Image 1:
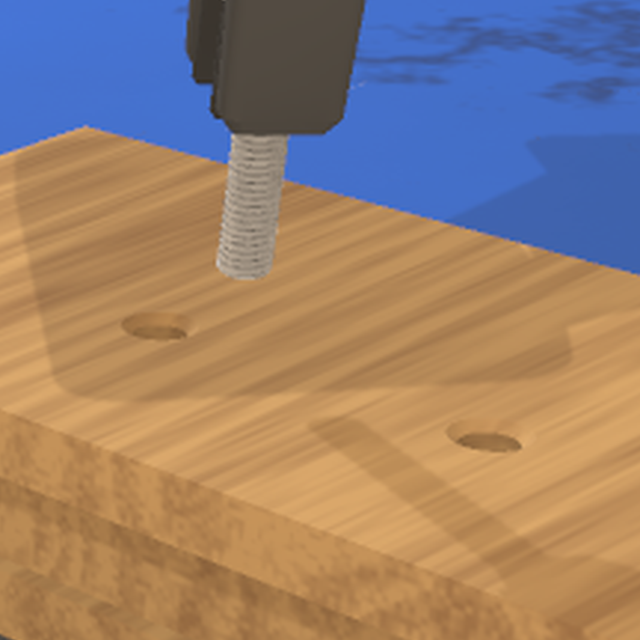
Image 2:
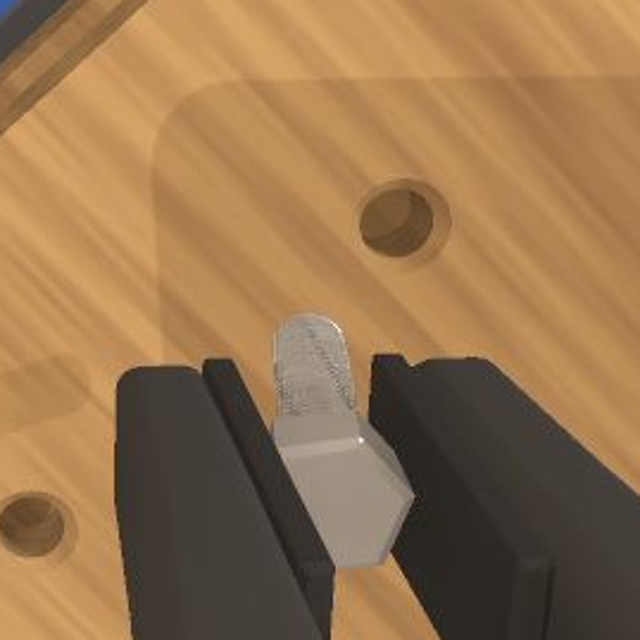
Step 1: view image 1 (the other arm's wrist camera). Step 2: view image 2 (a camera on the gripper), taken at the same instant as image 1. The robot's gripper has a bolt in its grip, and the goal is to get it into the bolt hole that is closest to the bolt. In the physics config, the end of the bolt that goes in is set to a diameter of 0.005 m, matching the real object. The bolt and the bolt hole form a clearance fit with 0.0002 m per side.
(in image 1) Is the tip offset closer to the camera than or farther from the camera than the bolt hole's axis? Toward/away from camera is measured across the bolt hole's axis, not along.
closer
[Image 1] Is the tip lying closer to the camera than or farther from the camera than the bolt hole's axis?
closer
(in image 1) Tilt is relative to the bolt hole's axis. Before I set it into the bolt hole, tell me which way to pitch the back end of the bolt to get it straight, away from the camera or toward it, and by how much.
Away from the camera by 11°
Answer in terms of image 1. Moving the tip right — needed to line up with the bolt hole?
no
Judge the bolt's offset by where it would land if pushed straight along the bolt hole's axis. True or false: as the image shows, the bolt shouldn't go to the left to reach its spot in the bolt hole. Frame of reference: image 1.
False
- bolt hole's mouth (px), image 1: (159, 325)
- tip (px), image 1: (244, 267)
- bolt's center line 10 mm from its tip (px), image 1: (256, 170)
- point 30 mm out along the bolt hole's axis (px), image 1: (180, 18)
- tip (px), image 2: (308, 345)
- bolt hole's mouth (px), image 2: (400, 227)
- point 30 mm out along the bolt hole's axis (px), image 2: (552, 366)
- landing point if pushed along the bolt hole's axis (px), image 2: (280, 305)
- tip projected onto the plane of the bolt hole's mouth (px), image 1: (237, 357)
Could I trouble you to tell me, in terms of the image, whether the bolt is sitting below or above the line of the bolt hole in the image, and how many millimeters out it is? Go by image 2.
Below, 6 mm
